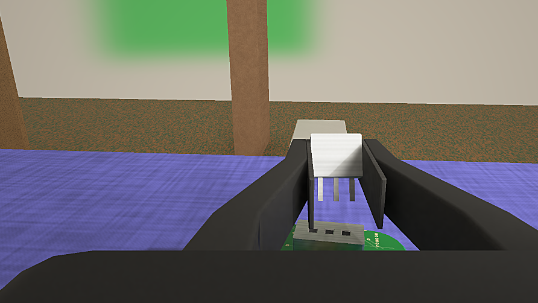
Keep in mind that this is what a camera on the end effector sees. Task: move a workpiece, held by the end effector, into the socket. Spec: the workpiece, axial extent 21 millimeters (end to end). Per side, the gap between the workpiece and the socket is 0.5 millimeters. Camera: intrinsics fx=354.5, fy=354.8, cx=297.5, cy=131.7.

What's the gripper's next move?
Swing the workpiece's top 3° right and 27° towards the camera, pivoting on its leading end. Turn it 9° clockwise, as seen from its top. Shift the workpiece 1.9 mm left and 6.1 mm towards the camera. Then push it straight in.
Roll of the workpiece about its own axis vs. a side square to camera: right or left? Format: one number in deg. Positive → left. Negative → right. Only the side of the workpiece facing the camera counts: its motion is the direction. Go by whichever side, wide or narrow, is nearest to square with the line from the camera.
-6
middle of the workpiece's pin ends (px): (336,201)
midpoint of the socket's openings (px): (329,231)
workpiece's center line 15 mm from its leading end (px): (335,154)
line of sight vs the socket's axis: 58°
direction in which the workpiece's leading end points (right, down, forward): [0.00, 0.98, -0.19]
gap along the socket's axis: 7.2 mm
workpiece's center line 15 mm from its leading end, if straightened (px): (337,156)
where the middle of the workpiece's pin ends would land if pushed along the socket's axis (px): (335,221)
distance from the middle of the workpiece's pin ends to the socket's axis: 6.3 mm
